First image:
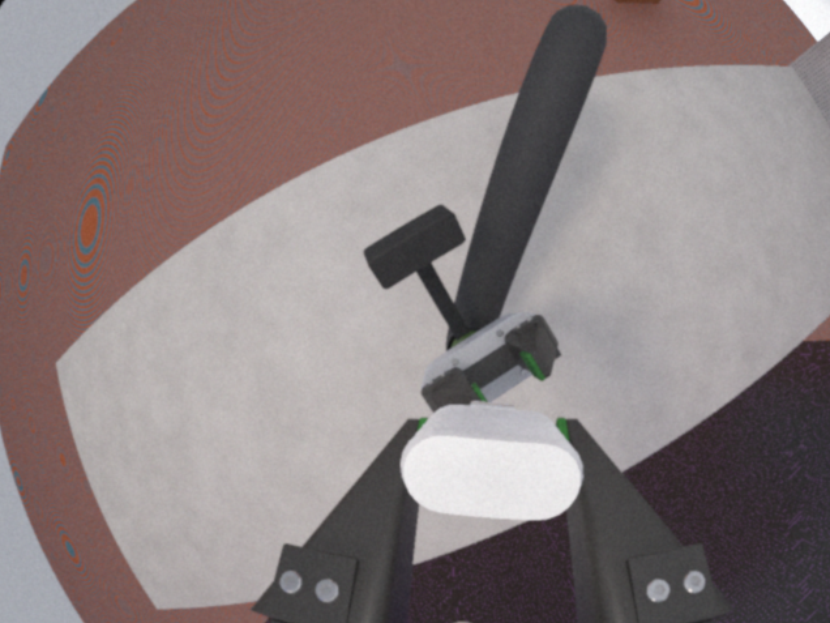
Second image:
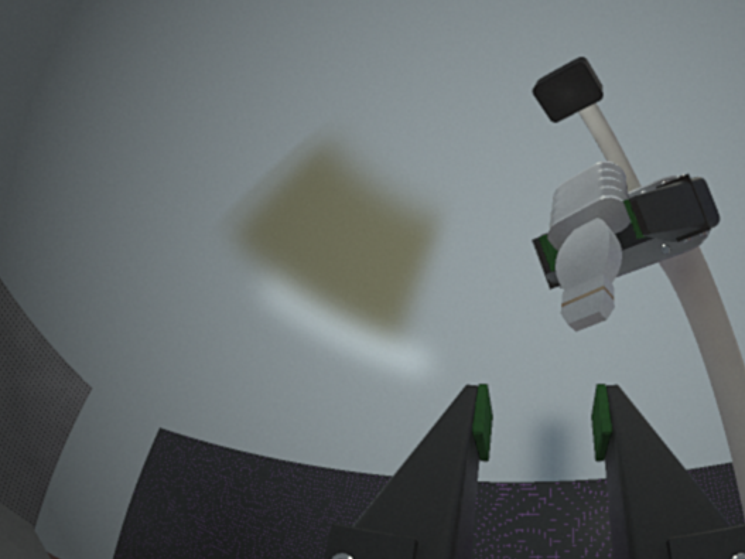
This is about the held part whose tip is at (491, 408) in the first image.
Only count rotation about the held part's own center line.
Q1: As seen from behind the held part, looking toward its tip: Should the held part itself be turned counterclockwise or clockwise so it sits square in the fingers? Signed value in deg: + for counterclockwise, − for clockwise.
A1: +5
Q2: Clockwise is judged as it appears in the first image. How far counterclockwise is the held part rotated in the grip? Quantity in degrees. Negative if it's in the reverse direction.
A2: -5
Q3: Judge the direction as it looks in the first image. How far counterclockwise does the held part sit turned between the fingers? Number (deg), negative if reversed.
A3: -5
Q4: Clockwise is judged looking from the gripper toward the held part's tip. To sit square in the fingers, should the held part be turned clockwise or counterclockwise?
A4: counterclockwise
